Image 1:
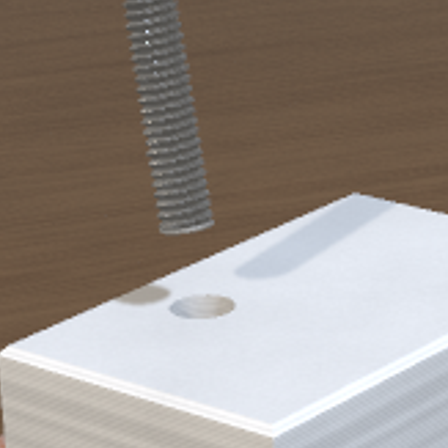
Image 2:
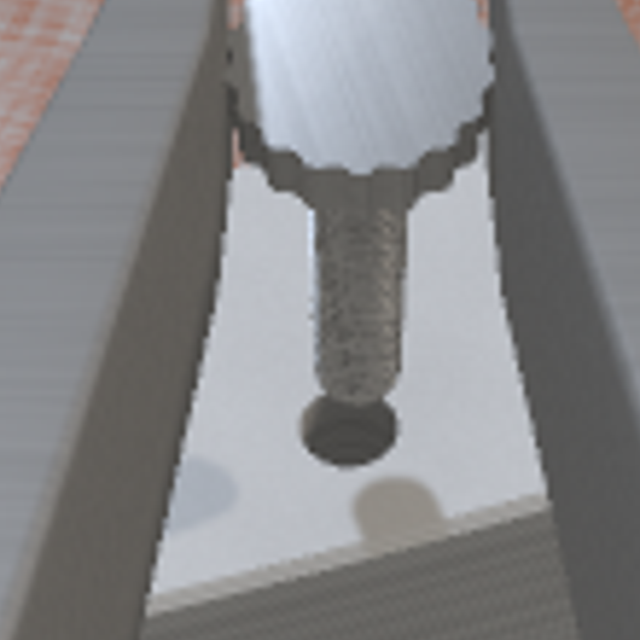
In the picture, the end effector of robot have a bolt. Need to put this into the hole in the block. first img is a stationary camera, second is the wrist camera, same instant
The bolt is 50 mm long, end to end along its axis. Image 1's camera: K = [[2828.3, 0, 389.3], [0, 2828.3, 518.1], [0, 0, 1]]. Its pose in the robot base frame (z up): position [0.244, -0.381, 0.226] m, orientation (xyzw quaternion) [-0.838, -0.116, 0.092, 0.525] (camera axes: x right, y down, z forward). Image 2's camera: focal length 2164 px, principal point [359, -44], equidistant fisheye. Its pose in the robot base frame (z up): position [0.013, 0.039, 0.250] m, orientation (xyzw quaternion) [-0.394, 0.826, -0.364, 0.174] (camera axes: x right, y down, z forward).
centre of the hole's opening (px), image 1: [202, 306]
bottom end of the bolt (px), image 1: [187, 228]
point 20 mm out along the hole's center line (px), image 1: [193, 171]
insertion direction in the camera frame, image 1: [0.03, 0.90, 0.43]
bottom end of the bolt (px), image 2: [357, 366]
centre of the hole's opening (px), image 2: [348, 427]
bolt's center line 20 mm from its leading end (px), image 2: [358, 260]
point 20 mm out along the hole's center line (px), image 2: [347, 295]
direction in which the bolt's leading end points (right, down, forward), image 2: [0.00, 0.60, 0.80]
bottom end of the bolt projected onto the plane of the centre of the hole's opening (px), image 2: [357, 439]
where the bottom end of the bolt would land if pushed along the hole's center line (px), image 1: [192, 305]
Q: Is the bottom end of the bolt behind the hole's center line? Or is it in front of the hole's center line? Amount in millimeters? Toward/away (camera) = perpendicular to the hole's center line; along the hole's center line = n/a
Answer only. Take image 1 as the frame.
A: 0.8 mm behind
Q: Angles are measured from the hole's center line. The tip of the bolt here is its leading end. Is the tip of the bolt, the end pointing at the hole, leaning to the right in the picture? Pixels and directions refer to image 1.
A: Yes
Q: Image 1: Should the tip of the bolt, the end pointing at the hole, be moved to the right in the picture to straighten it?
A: No
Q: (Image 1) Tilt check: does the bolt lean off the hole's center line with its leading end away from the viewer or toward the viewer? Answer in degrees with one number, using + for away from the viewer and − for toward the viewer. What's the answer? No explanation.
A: -9
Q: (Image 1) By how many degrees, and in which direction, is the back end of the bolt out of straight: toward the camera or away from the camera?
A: 9°, away from the camera
